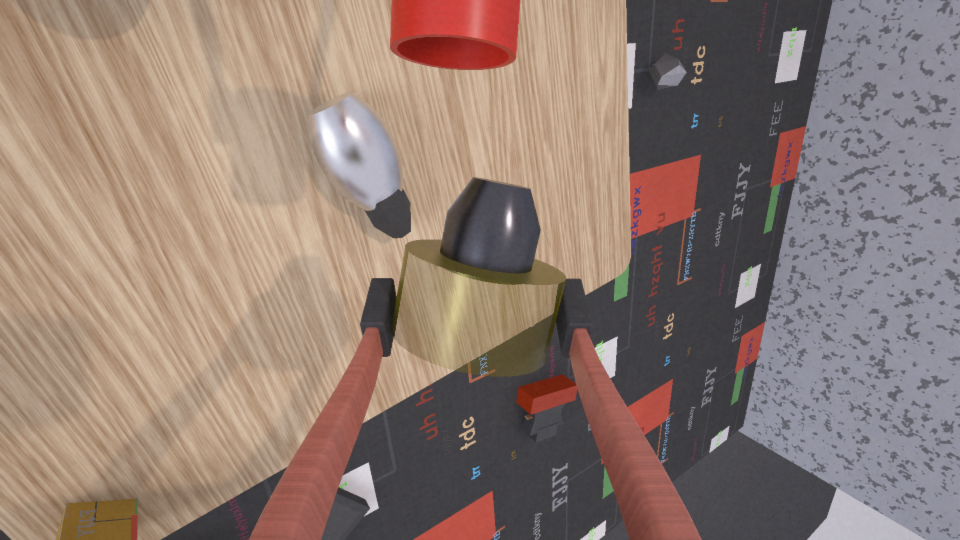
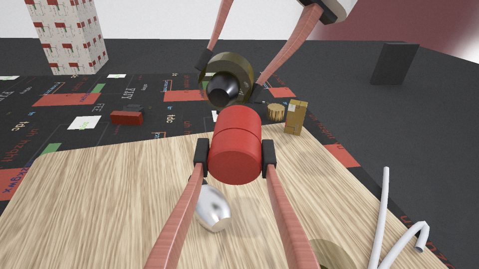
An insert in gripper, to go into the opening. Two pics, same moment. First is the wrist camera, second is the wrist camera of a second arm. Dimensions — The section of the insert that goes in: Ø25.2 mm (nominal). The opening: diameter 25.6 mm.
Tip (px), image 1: [501, 182]
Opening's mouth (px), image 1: [453, 54]
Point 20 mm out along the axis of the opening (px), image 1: [448, 144]
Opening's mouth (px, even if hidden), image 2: [238, 123]
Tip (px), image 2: [219, 98]
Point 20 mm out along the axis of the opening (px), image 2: [240, 106]
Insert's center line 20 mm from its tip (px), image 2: [224, 87]
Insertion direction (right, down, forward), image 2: [-0.07, 0.65, -0.75]
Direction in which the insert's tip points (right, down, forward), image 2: [-0.15, 0.55, -0.82]
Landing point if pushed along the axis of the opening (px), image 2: [213, 121]
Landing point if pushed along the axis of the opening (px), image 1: [510, 67]
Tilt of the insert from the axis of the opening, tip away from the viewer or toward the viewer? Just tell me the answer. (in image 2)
Toward
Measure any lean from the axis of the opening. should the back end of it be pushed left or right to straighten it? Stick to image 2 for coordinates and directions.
left
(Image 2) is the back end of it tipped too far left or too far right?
right
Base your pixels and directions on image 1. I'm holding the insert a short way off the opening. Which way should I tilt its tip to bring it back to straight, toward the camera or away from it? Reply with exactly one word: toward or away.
away
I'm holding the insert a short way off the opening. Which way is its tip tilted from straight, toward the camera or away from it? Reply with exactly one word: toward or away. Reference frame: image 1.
toward
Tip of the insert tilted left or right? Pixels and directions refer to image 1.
Right
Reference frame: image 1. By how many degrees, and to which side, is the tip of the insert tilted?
7.5° to the right
